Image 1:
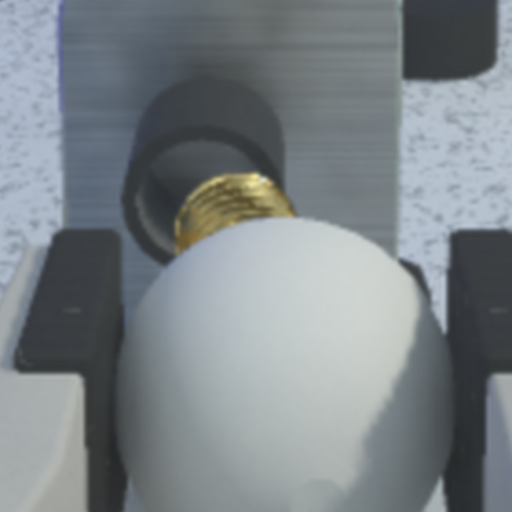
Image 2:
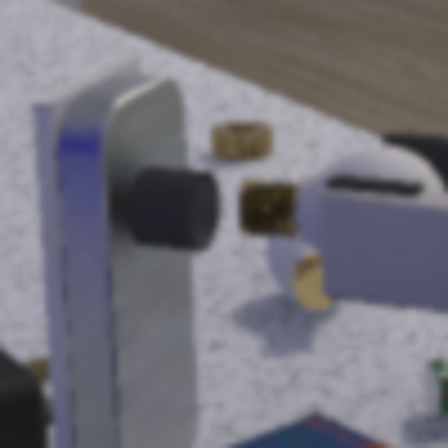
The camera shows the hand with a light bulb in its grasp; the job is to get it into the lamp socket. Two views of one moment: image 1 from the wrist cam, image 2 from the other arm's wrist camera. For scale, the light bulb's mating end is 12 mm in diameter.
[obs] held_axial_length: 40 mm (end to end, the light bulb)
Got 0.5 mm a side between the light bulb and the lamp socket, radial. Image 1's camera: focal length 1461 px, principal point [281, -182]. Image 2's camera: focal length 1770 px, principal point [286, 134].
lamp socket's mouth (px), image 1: [203, 201]
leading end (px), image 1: [235, 228]
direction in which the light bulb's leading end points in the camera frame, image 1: [-0.17, -0.19, 0.97]
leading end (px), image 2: [243, 207]
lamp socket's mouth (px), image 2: [204, 211]
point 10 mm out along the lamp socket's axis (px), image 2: [251, 216]
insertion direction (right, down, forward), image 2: [-0.93, -0.08, 0.37]
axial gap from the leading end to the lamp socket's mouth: 0.7 cm
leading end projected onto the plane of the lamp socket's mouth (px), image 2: [211, 204]
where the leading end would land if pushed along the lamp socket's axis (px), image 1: [237, 196]

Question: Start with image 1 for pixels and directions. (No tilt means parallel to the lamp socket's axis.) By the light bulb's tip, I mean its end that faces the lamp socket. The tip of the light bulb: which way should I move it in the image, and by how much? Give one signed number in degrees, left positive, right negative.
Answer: -10°

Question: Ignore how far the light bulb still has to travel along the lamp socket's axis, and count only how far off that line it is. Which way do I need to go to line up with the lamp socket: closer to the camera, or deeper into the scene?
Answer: Deeper into the scene.

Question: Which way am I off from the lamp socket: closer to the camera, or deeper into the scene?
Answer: Closer to the camera.

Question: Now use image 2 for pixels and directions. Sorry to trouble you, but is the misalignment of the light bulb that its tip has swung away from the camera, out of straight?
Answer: No

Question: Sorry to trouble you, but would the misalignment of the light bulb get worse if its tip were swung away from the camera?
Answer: No

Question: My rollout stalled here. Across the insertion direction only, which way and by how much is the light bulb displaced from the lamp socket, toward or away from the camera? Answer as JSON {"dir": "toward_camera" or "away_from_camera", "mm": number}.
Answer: {"dir": "away_from_camera", "mm": 3}
